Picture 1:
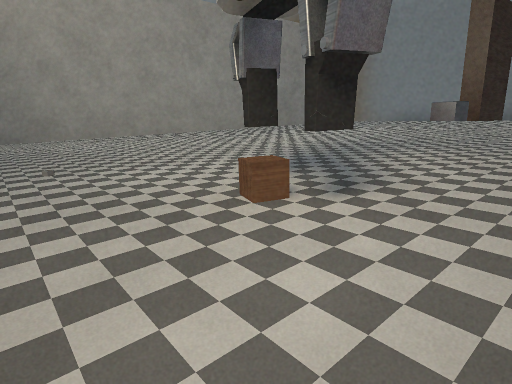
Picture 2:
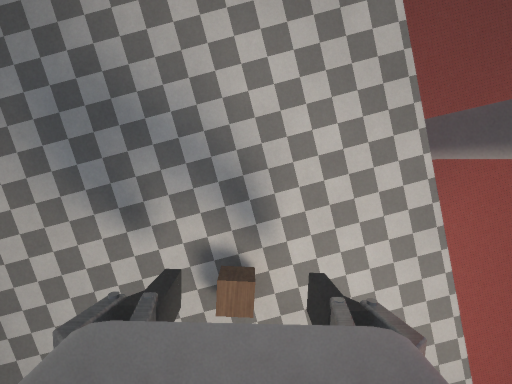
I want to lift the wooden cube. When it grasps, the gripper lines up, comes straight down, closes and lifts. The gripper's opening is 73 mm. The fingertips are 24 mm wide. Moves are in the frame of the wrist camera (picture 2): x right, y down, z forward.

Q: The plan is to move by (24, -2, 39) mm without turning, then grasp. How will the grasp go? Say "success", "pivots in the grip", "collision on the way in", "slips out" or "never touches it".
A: collision on the way in

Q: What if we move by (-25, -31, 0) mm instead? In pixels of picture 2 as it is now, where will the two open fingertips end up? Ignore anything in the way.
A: (138, 234) and (265, 238)

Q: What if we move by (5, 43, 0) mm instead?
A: (189, 362) and (316, 365)

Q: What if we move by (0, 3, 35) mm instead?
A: (194, 274) and (298, 277)

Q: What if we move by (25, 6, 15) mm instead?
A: (227, 289) and (342, 292)
